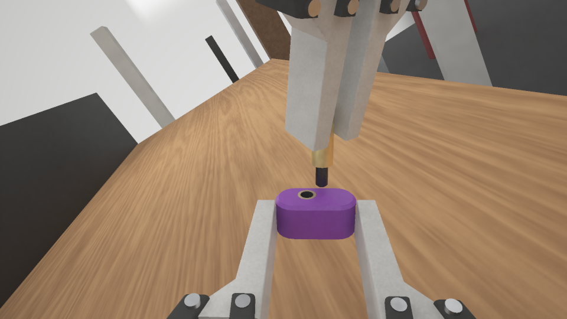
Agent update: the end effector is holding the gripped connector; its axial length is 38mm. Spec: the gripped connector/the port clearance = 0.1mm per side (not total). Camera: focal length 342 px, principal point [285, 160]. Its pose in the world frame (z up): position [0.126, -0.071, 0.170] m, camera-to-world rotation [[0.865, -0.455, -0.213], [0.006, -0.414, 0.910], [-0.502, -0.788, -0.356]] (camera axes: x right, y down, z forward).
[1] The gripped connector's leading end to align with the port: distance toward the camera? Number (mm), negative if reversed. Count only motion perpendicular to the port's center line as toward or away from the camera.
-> 5.6
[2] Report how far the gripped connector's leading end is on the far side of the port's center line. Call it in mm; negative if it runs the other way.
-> 5.6
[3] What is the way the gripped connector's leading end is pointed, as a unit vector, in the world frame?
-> [-0.47, 0.00, -0.88]
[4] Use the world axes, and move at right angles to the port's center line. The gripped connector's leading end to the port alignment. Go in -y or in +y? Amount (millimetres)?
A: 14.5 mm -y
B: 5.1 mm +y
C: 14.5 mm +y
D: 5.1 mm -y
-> D
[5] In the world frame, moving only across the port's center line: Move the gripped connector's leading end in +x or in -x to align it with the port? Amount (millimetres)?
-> -x, 6.1 mm
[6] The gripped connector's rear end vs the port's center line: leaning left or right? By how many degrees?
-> 0°
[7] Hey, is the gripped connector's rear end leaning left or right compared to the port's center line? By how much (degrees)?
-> 0°
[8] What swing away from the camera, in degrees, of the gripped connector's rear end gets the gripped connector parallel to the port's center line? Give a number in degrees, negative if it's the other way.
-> 0
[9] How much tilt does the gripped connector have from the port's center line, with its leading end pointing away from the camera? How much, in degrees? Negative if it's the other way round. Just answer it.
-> 0
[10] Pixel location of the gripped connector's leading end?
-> [321, 185]
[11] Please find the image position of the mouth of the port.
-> [306, 194]
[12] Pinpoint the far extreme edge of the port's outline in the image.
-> [307, 191]
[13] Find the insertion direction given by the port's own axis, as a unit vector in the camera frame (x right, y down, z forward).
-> [0.03, 0.91, 0.41]
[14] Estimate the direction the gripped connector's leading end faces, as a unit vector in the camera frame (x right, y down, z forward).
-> [0.03, 0.91, 0.41]
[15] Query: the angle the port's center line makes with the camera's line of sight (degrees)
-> 60°
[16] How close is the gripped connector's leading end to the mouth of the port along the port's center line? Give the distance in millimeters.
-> 1.6 mm
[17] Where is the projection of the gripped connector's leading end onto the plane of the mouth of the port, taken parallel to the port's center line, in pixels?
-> [321, 188]
